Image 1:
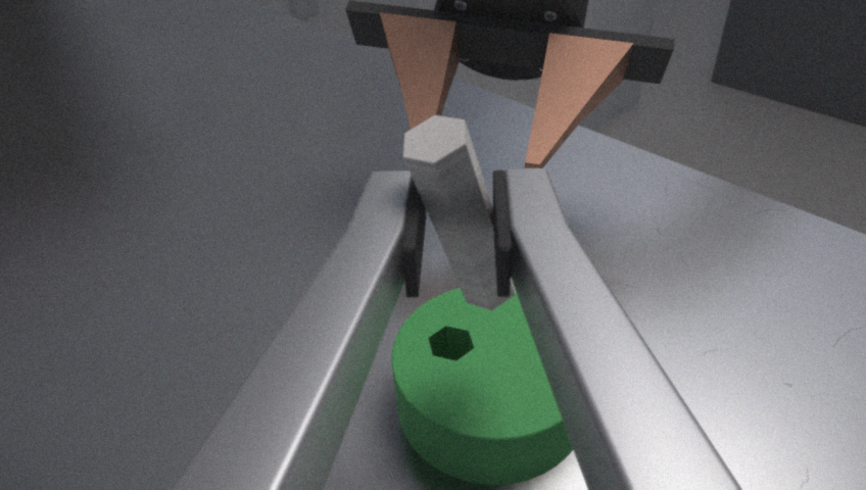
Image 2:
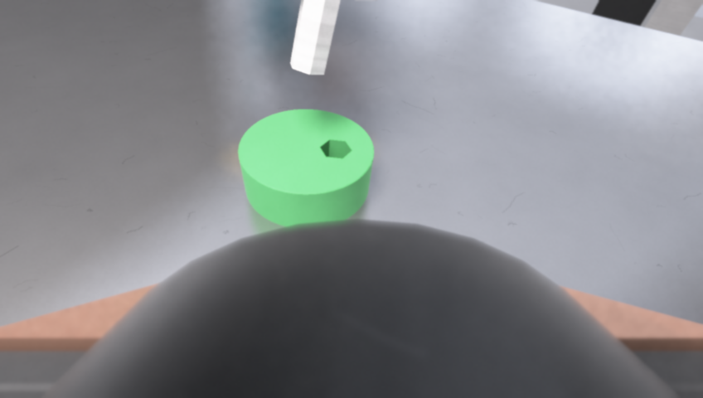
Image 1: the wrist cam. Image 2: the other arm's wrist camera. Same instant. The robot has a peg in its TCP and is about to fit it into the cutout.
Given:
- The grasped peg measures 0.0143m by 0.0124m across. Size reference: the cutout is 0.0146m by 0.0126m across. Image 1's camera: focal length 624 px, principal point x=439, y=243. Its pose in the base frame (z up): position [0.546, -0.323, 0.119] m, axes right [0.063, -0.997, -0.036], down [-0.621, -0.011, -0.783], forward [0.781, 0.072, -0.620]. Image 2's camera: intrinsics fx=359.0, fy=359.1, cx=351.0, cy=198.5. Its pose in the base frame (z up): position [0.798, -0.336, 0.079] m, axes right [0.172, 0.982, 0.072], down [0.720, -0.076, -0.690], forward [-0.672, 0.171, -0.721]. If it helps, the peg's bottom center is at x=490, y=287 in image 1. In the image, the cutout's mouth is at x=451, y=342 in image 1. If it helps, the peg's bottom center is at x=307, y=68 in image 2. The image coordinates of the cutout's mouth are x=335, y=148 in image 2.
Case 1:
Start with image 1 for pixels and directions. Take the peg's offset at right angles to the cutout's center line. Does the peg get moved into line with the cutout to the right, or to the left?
left

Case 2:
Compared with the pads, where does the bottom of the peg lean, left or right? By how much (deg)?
right, 13°

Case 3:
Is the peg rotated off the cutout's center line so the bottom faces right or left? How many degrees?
right, 14°

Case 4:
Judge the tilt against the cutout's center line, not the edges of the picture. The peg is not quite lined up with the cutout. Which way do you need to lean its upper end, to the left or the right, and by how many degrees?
To the right, 14°

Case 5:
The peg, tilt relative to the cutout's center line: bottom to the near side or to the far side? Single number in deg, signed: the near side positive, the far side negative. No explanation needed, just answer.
-11

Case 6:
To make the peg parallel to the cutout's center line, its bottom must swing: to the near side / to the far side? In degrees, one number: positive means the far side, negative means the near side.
-11

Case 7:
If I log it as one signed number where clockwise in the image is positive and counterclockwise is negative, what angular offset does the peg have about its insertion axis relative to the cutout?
14°

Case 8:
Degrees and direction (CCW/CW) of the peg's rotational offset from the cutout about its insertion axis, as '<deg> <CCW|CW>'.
14 CW

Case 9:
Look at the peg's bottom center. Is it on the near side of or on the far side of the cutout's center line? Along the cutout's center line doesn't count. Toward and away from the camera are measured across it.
near side

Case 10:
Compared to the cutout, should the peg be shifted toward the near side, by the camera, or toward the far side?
Toward the far side, 10.8 mm.

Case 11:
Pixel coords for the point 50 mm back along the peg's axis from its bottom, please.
x=435, y=140

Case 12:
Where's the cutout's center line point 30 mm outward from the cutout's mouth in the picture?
x=448, y=266

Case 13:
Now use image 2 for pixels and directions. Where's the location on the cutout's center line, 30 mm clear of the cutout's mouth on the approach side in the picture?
x=339, y=87

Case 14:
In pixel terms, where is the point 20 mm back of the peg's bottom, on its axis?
x=317, y=13

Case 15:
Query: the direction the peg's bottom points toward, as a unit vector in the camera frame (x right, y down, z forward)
[-0.26, 0.82, 0.52]

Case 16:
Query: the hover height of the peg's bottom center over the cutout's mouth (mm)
32.2 mm

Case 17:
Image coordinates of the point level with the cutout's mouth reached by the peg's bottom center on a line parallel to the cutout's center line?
x=308, y=135

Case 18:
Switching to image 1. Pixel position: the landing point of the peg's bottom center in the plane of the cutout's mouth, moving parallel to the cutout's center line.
x=488, y=371
